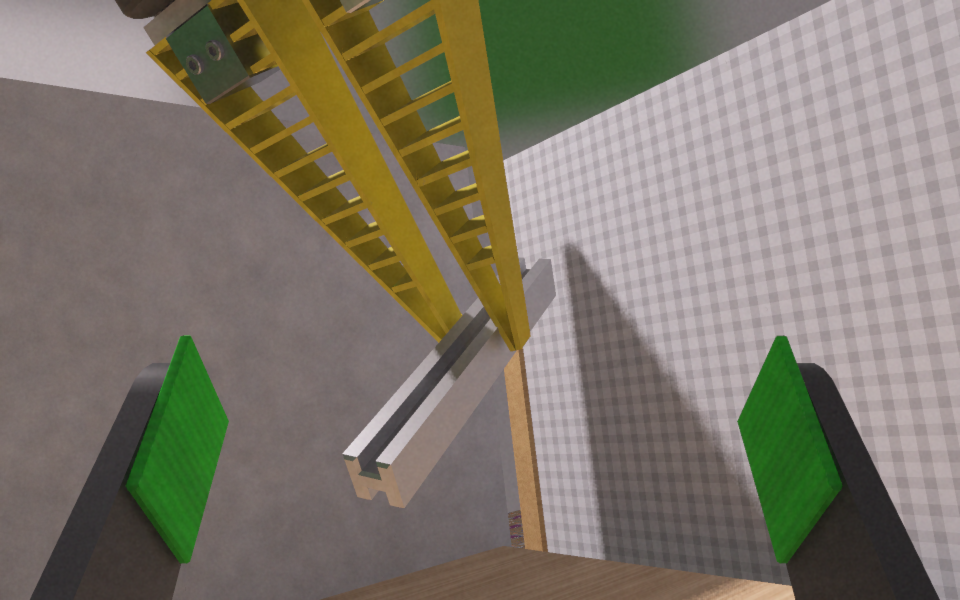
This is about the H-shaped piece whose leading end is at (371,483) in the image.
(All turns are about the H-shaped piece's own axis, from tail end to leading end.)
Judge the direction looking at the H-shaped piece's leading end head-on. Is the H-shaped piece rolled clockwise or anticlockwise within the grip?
Clockwise
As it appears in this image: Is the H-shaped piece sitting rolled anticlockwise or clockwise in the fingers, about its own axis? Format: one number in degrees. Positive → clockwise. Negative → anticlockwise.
19
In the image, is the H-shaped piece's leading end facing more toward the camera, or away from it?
Toward
